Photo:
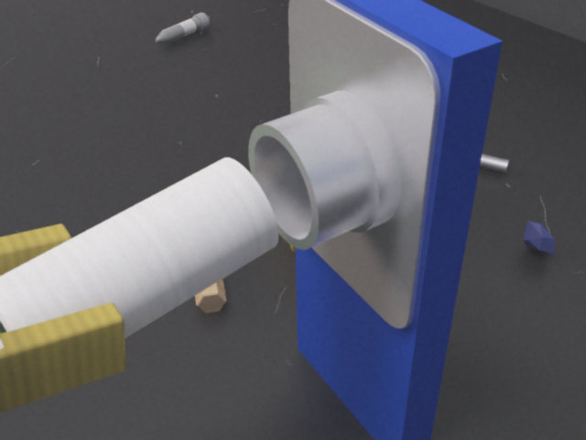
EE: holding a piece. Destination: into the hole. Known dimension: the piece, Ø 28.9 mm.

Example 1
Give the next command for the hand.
Swing the piece's rear end 8 deg toward the top of the picture, pivoting on its leading end. Then slide it straight in.
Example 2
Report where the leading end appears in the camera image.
(247, 203)
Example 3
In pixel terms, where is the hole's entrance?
(281, 188)
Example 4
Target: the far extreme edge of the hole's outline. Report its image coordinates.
(262, 195)
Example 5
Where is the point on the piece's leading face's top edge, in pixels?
(223, 158)
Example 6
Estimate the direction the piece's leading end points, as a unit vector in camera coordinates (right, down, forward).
[0.78, -0.47, 0.40]
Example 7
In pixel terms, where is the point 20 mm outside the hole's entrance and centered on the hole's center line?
(220, 212)
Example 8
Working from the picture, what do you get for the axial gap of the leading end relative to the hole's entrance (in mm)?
11.2
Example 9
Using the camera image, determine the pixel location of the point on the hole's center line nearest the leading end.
(247, 201)
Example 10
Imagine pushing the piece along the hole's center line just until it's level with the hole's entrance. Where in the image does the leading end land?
(281, 190)
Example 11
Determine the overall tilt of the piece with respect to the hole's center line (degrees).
8
